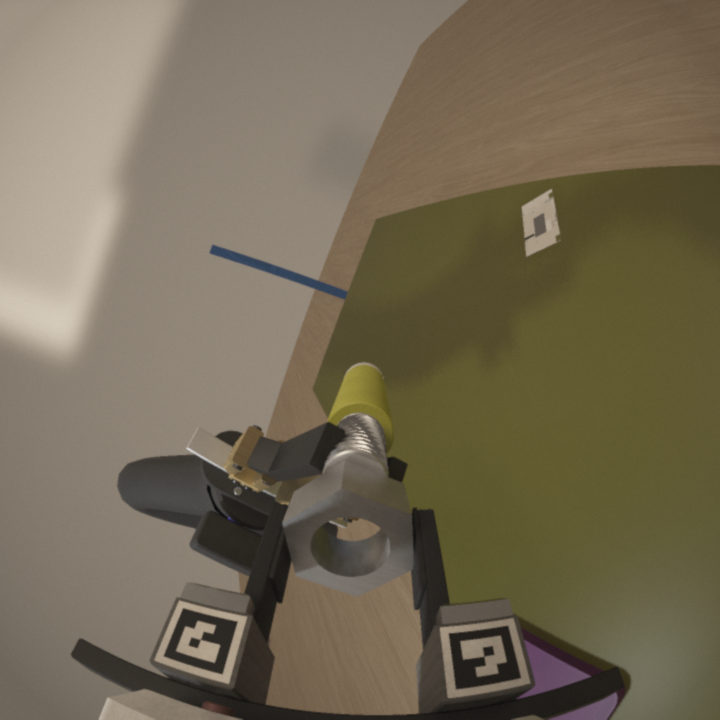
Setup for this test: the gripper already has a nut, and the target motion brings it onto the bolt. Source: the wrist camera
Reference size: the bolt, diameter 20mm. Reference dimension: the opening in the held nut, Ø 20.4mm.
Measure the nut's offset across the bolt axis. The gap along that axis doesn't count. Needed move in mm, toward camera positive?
11.5 mm
